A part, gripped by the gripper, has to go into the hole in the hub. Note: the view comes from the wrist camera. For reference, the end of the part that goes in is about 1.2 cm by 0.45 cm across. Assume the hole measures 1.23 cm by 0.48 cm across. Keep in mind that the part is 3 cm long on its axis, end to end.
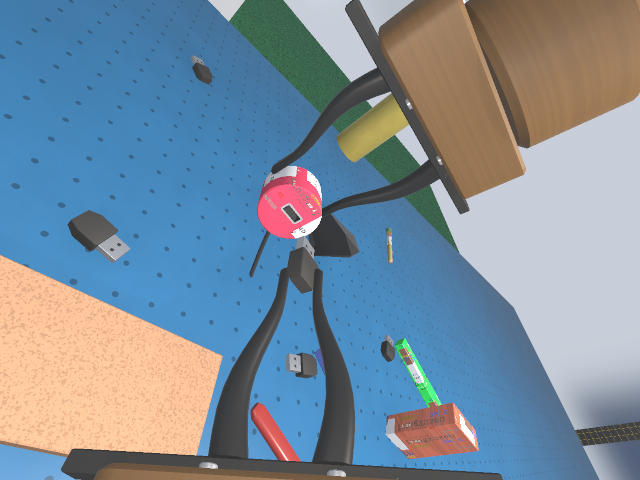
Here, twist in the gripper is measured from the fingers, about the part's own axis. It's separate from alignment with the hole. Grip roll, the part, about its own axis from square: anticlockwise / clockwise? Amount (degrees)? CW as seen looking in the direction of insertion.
26° anticlockwise
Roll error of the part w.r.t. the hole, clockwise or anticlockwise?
Clockwise
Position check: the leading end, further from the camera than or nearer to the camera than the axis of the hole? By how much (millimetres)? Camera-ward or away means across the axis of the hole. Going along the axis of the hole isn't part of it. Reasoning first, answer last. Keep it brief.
Leading end at (306, 244), hole at (291, 213)
Gap along the axis ≈ 21.3 mm
Pushed straight in, it lands at (306, 221)
Its miss has a component of 6.9 px further from the camera
Scale that way ≈ 1.36 px/mm
Offset = 6.9 / 1.36 = 5.1 mm
So: 5.1 mm further
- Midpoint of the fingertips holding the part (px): (302, 271)
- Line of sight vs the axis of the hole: 34°
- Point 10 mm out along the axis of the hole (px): (290, 223)
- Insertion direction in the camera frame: [0.00, -0.61, 0.80]
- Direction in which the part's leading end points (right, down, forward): [0.06, -0.63, 0.77]
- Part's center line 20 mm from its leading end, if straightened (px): (305, 268)
